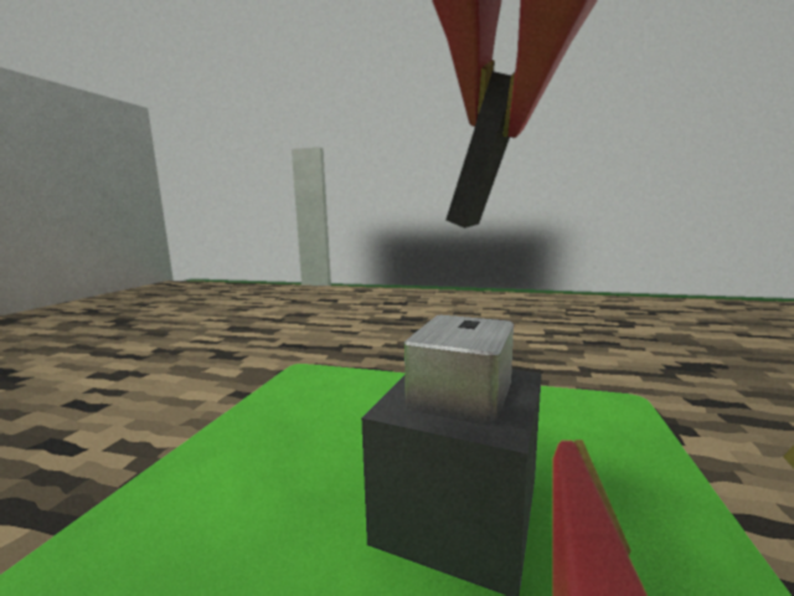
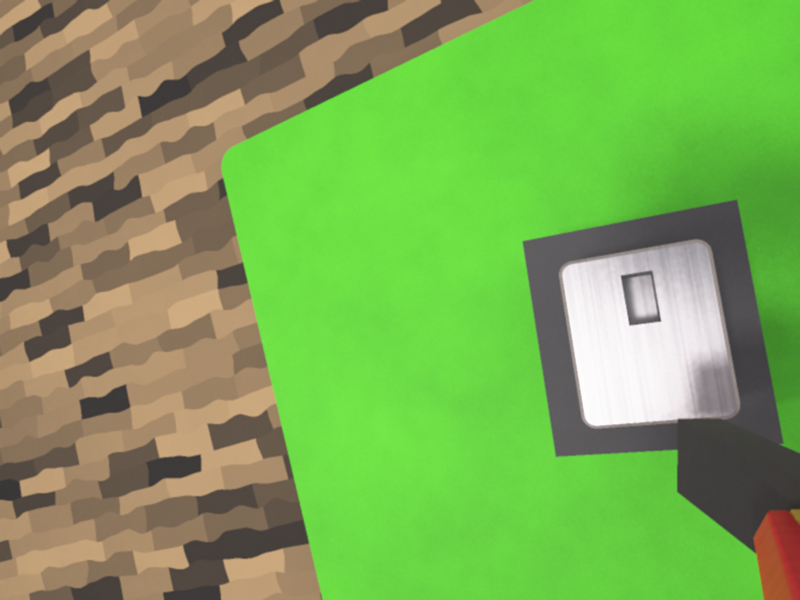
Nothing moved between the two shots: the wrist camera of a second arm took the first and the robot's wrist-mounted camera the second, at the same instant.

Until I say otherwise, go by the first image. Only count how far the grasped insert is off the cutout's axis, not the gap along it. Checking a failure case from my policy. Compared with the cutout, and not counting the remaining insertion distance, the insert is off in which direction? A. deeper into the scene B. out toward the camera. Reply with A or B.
B
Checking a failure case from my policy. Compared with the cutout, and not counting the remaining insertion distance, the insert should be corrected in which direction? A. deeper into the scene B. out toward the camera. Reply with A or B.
A
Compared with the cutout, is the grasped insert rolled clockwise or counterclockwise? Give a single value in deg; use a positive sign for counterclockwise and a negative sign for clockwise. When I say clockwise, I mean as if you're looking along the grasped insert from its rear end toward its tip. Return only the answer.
-8
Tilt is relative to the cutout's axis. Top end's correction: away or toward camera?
away
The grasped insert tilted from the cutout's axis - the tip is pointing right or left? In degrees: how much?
18° left
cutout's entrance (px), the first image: [469, 324]
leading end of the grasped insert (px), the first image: [462, 222]
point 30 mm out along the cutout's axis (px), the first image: [470, 256]
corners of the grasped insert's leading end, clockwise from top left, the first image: [445, 220], [460, 216], [479, 224], [464, 228]
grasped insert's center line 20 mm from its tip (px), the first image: [482, 163]
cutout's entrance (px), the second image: [640, 298]
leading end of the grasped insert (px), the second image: [698, 455]
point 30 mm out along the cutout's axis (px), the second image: [643, 292]
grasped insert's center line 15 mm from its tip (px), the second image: [749, 485]
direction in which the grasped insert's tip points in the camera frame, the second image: [0.02, -0.03, 1.00]
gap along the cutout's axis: 45.3 mm
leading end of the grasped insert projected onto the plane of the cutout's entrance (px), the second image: [678, 415]
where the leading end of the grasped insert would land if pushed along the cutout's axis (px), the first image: [460, 347]
